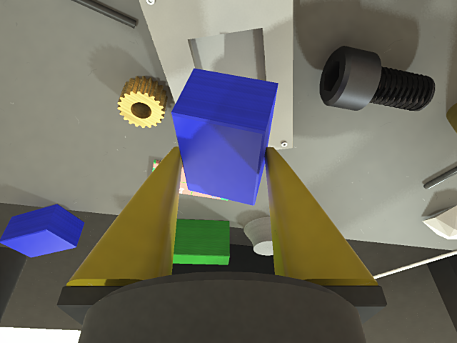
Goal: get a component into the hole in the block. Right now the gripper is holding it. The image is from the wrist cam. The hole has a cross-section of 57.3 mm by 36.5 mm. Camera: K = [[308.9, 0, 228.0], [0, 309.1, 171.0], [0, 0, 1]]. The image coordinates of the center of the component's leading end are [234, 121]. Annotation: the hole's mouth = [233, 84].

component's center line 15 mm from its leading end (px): [226, 145]
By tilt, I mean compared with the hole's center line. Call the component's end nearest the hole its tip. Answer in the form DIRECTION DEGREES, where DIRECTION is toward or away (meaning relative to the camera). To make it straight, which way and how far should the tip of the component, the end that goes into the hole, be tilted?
away 6
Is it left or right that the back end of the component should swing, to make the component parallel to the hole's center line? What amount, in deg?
16 degrees right
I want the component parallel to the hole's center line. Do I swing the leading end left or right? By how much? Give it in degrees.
16 degrees left
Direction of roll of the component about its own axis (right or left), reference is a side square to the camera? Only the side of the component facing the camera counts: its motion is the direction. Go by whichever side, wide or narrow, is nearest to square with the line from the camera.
left
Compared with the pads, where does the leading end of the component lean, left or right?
right
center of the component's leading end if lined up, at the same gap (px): [234, 122]
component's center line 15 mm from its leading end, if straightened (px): [235, 143]
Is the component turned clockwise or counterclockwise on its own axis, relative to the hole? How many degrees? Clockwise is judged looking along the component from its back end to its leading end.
10 degrees clockwise
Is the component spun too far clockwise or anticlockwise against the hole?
clockwise
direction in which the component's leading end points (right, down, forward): [0.26, -0.80, 0.54]
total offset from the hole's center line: 0.3 mm
